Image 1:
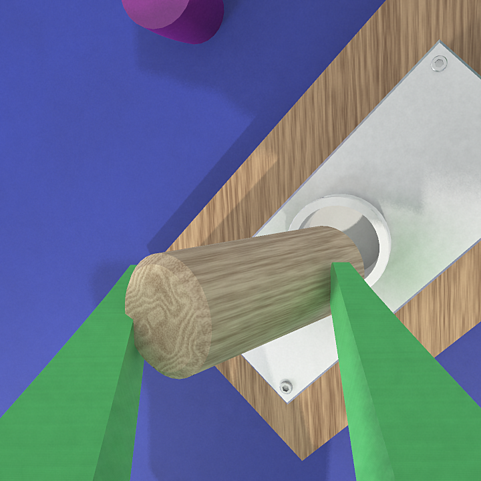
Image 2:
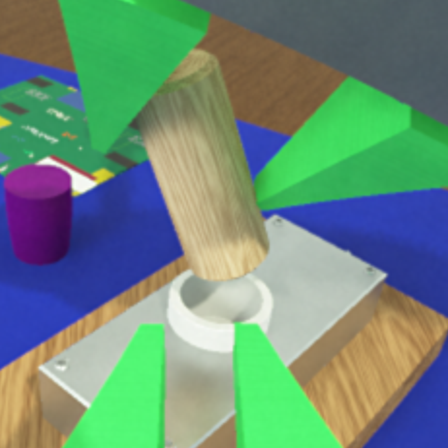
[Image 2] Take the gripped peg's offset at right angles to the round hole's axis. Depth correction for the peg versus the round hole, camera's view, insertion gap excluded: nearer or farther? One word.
farther

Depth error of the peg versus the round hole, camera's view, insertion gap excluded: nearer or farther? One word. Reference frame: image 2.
nearer

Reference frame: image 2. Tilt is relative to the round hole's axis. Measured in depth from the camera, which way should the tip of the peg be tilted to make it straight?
Toward the camera

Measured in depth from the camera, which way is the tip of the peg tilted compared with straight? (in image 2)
Away from the camera

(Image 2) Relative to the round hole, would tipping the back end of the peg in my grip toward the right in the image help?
Yes

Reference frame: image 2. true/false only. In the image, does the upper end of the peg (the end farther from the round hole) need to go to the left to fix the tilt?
false

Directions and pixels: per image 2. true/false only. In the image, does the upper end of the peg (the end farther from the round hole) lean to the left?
true

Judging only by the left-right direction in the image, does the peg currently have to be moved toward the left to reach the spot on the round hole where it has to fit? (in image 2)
Yes

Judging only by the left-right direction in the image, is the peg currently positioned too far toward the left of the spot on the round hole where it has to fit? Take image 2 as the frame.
No
